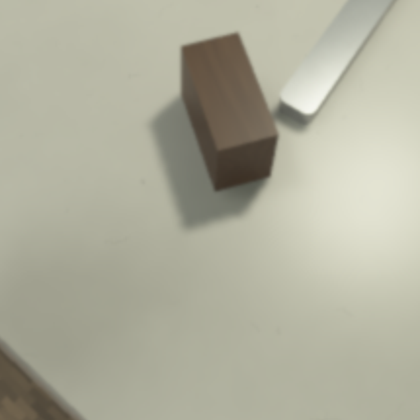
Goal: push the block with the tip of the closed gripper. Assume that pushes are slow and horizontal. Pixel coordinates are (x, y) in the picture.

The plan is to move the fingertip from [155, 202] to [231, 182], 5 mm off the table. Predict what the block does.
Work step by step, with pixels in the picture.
In the picture, it goes mostly right.
The center of mass is at [226, 112]. Projected to the push's height, it's at [224, 130].
The push's line passes below the center of mass.
Pushing right, below the center of mass, turns it counterclockwise.
Answer: It slides, and turns counterclockwise by about 40° (seen from above).
